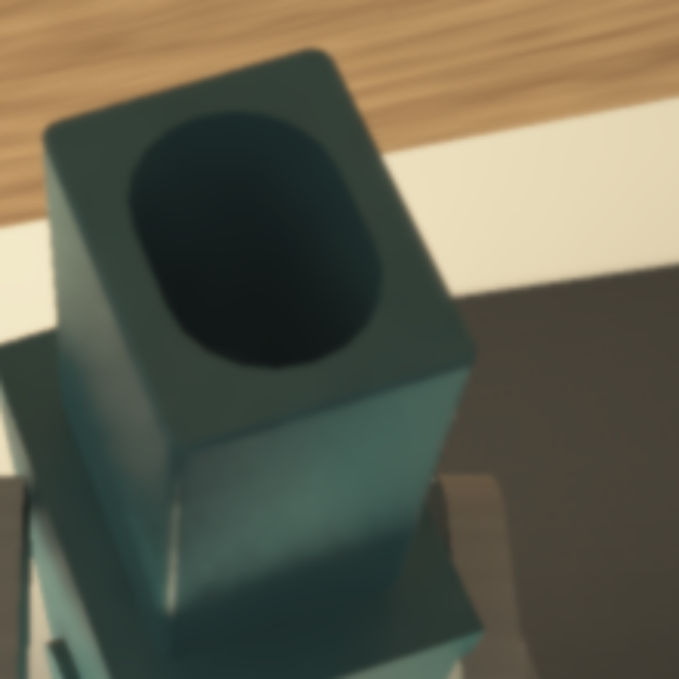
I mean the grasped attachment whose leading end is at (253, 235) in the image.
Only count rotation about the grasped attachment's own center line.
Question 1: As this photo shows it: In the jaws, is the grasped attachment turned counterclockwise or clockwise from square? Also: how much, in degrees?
counterclockwise, 20°

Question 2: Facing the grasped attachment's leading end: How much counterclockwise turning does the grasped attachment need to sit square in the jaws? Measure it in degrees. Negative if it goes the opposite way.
-20

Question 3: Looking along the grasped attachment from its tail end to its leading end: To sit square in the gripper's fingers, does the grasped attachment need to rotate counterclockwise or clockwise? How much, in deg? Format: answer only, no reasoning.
counterclockwise, 20°

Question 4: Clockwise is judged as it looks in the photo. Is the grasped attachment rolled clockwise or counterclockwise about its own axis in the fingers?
counterclockwise
